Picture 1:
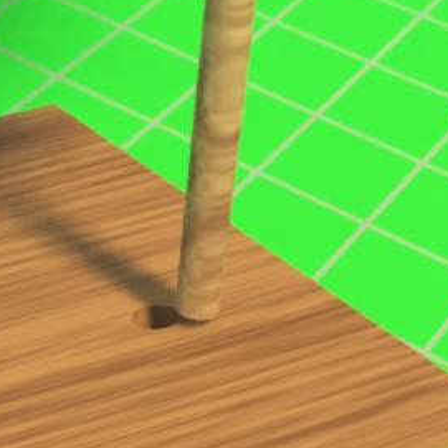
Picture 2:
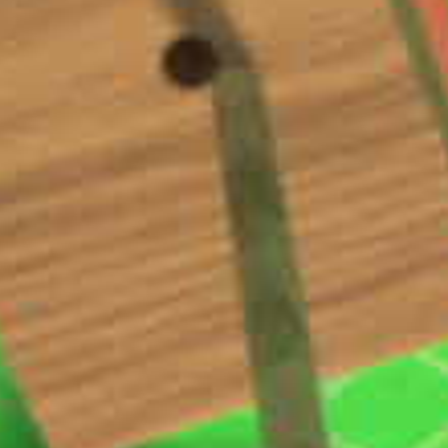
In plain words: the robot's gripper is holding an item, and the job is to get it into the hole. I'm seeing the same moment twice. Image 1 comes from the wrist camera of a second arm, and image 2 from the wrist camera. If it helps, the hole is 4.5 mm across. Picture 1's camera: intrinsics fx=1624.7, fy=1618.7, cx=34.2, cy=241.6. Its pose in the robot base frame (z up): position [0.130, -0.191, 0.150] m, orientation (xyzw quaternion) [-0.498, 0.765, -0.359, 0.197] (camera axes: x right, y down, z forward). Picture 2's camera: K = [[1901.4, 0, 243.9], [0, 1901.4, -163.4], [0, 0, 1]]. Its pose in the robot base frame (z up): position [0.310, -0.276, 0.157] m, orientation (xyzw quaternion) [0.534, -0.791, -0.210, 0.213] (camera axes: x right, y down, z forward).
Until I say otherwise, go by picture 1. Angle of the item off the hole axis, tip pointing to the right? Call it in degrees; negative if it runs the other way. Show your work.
Tip at (197, 306)
20 mm back along its center line: (218, 112)
If it were straight, that would be at (190, 97)
The difference has a component of 26.8 px to the right
At about 12.12 px/mm, that's 26.8 / 12.12 = 2.2 mm
Its tail end leans asin(2.2 / 20) = 6° that way, so its tip points to the left
=> -6
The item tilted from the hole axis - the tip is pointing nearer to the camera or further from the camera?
further
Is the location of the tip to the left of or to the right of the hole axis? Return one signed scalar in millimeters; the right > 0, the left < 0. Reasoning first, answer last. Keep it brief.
Tip at (197, 306), hole at (156, 317)
Gap along the axis ≈ 1.5 mm
Pushed straight in, it lands at (197, 321)
Its miss has a component of 41.6 px to the right
Scale that way ≈ 11.16 px/mm
Offset = 41.6 / 11.16 = 3.7 mm
=> 3.7
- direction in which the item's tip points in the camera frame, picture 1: [-0.03, 0.82, 0.57]
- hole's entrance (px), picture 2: (189, 62)
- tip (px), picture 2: (236, 89)
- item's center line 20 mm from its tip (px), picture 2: (265, 262)
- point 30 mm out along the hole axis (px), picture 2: (179, 271)
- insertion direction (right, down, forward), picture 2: [-0.01, -0.31, 0.95]
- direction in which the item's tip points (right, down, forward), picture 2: [-0.10, -0.45, 0.89]
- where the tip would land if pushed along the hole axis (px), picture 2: (236, 80)
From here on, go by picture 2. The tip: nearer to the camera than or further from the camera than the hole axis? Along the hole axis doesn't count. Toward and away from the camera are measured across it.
further
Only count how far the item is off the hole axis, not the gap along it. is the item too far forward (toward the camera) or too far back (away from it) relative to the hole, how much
too far back, 1.4 mm
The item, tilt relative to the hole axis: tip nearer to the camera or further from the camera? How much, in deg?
9° nearer
